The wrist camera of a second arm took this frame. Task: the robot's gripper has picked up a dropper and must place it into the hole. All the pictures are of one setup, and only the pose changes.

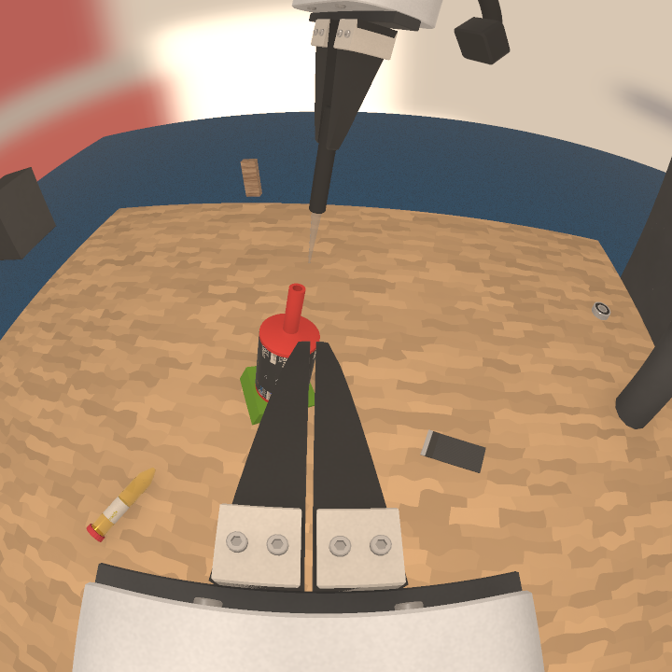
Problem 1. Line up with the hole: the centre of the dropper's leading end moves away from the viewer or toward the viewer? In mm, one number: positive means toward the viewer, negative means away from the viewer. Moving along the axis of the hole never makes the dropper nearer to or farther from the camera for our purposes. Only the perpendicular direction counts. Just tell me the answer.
1.7

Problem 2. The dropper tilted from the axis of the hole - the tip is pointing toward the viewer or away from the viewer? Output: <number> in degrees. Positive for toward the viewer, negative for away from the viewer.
2.8
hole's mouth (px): [297, 288]
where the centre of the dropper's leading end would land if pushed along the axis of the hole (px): [304, 288]
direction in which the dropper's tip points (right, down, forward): [-0.16, 0.76, 0.63]

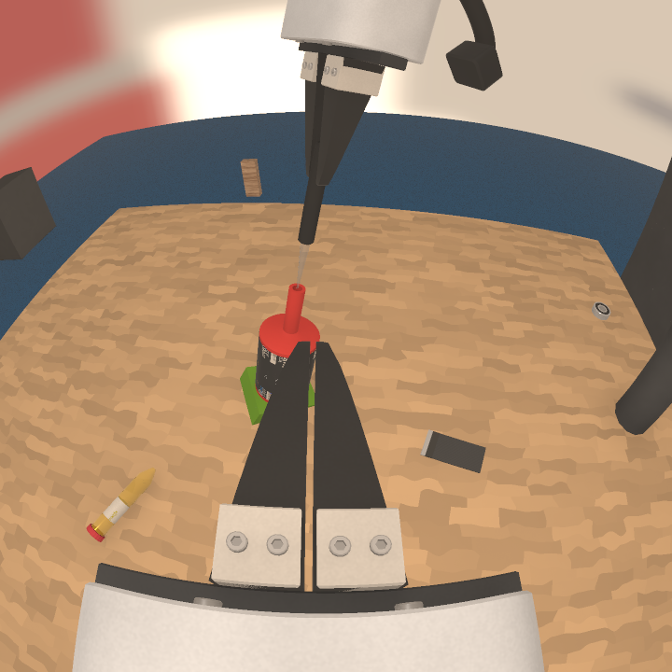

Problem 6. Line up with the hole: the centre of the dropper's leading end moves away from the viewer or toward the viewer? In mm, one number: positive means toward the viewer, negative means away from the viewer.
0.0

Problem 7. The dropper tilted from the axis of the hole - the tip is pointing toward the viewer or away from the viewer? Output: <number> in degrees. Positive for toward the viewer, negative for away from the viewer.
0.0
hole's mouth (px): [297, 288]
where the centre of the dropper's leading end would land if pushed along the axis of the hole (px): [297, 288]
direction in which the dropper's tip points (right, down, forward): [-0.20, 0.72, 0.66]

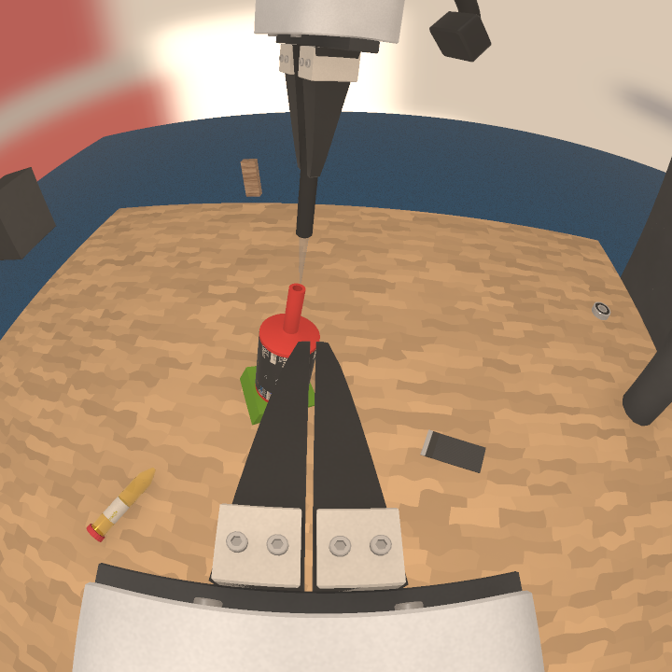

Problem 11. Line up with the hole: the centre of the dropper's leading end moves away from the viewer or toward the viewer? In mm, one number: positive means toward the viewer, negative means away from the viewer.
0.3

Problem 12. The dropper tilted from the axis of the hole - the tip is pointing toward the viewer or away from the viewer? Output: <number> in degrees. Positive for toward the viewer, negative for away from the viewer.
-1.0
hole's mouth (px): [297, 288]
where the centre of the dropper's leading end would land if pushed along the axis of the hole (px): [299, 288]
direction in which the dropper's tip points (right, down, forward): [-0.12, 0.72, 0.68]
